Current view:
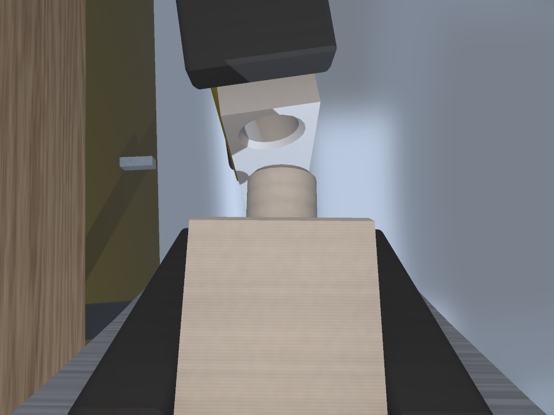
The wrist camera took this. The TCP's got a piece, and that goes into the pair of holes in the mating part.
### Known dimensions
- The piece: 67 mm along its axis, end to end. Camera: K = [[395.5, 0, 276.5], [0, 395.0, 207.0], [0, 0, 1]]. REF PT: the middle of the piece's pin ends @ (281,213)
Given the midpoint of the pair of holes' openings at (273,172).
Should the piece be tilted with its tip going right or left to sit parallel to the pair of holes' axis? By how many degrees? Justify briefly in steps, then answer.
Tip at (281,213)
20 mm back along its center line: (280,356)
If it were straight, that would be at (305,354)
The difference has a component of 24.7 px left
At about 7.47 px/mm, that's 24.7 / 7.47 = 3.3 mm
Its back end leans asin(3.3 / 20) = 9° that way, so its tip points right
So: left, 9 degrees
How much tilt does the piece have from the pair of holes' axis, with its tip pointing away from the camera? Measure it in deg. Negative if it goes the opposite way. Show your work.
If it were straight, the piece would be seen about 73° from end-on
It's seen about 73° from end-on
Its back end leans 73 - 73 = 0°
So: 0
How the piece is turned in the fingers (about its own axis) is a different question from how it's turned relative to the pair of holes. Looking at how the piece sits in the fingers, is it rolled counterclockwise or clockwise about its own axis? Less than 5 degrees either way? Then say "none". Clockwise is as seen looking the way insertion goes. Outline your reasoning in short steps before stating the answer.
Across its tip, its midline runs from (256,213) to (306,214)
Square in the fingers, that would run from (256,213) to (306,214)
So it's rolled about 0°
So: none
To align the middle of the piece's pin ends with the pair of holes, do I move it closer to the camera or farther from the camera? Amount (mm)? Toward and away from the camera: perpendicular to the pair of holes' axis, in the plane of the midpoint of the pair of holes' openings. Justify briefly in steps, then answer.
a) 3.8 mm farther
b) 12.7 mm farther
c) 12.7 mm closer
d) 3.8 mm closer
Tip at (281,213), pair of holes at (273,172)
Gap along the axis ≈ 12.3 mm
Pushed straight in, it lands at (269,140)
Its miss has a component of 31.2 px closer to the camera
Scale that way ≈ 2.46 px/mm
Offset = 31.2 / 2.46 = 12.7 mm
So: b
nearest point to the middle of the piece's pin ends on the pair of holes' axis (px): (284,234)
